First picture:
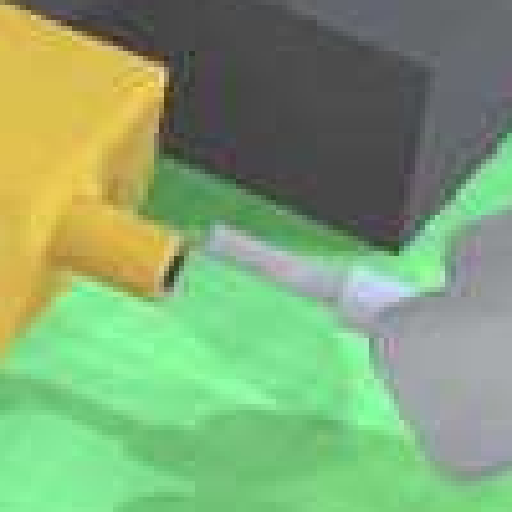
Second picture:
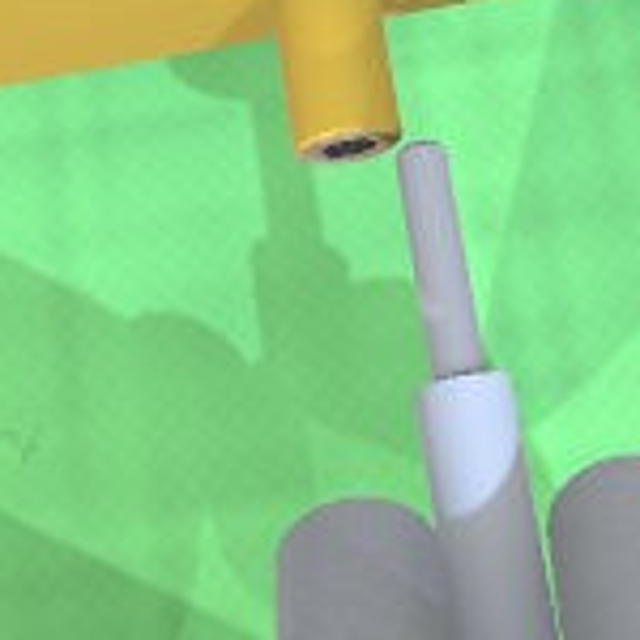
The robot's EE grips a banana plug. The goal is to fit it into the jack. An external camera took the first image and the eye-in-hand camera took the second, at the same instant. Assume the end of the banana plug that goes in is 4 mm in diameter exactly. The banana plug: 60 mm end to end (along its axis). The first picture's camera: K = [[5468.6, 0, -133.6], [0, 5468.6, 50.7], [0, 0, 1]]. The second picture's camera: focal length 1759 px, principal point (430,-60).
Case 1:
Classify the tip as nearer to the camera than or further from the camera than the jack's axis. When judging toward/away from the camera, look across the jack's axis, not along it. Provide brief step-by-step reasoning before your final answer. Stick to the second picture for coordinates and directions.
The second picture: tip at (418,145), jack at (349,148)
The first picture: tip at (207,237), jack at (172,271)
Let g be the gap along the axis, d the offset away from the second picture's camera, and s the offset to the right in the second picture
s ≈ 5.3 mm
In the second picture it looks 0.7 mm out along the axis: 0.96 g + 0.28 d - 0.01 s = 0.7
In the first picture it looks -5.1 mm across the axis (down is positive): 0.79 d - 0.61 s = -5.1
Solving: g = 1.5 mm, d = -2.4 mm
Final answer: Nearer
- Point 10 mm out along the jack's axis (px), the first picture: (250,304)
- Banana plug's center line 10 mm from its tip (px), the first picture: (285,269)
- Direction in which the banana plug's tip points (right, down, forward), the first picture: [-0.86, -0.35, 0.36]
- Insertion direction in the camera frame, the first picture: [-0.86, -0.35, 0.36]
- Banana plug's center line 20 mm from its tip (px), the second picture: (466,411)
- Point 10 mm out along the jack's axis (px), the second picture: (369,274)
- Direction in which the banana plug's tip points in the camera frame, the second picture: [-0.17, -0.91, 0.38]
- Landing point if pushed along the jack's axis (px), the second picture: (415,127)
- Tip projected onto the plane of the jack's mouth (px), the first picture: (196,233)
